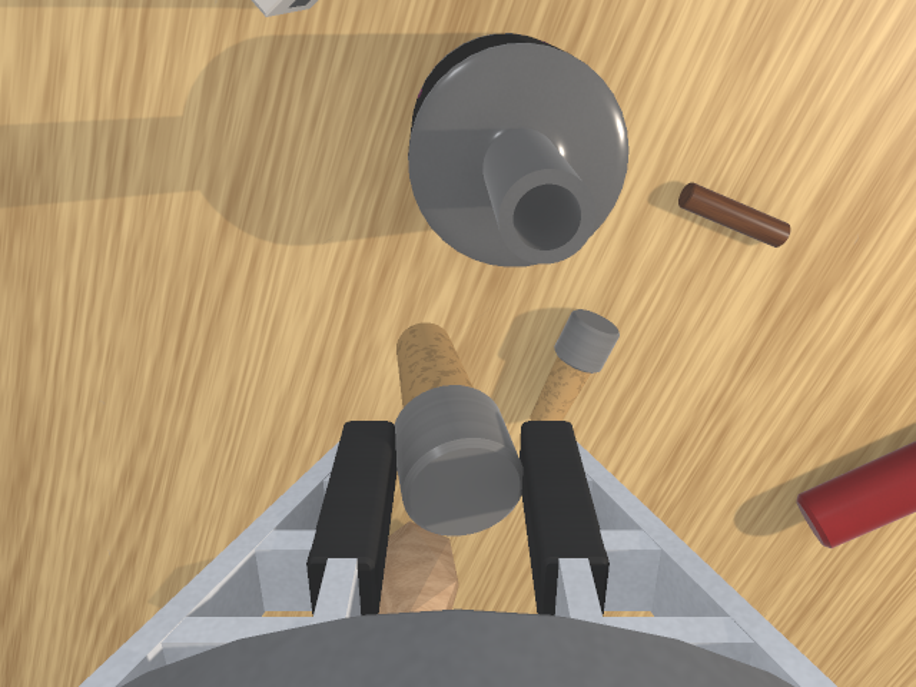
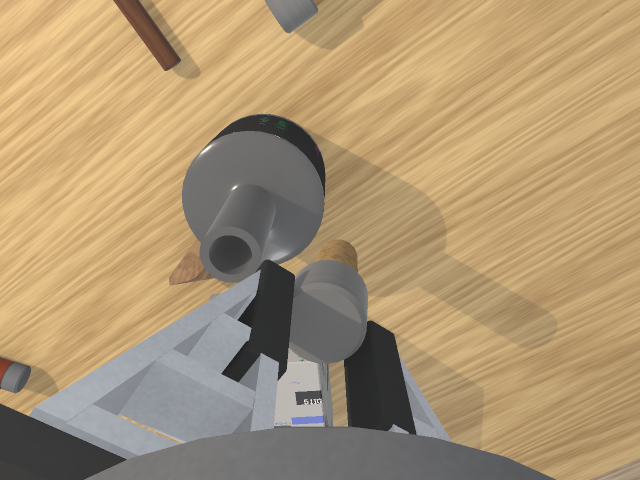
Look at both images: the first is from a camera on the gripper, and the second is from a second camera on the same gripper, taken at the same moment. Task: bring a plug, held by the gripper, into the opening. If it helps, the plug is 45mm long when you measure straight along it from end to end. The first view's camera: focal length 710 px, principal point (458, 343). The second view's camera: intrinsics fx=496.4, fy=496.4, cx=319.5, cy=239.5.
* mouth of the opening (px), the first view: (547, 218)
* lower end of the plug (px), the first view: (423, 347)
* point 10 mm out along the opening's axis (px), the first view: (555, 233)
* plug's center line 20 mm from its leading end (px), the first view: (439, 401)
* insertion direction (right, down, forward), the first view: [-0.04, -0.45, 0.89]
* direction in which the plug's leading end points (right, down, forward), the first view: [-0.18, -0.48, 0.86]
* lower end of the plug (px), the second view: (338, 257)
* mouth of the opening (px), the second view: (230, 255)
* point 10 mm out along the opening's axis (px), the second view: (224, 269)
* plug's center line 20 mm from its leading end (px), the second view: (332, 282)
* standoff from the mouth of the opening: 11.0 mm
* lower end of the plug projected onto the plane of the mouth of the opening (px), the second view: (337, 242)
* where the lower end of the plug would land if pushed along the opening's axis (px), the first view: (424, 324)

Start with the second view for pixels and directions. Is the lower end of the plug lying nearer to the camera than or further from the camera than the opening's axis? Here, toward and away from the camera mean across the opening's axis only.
nearer

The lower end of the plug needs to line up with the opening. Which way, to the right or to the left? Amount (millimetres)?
32.5 mm left

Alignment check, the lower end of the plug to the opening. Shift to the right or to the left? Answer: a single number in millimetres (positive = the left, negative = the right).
32.5

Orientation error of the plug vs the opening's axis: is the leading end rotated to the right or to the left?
right

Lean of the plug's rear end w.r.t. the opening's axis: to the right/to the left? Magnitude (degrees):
6.6° left

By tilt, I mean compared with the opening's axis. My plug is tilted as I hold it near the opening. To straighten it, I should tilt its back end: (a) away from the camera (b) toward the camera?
a

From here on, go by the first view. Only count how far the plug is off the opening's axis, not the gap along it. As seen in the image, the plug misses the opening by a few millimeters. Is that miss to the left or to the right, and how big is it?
To the left, 29.6 mm
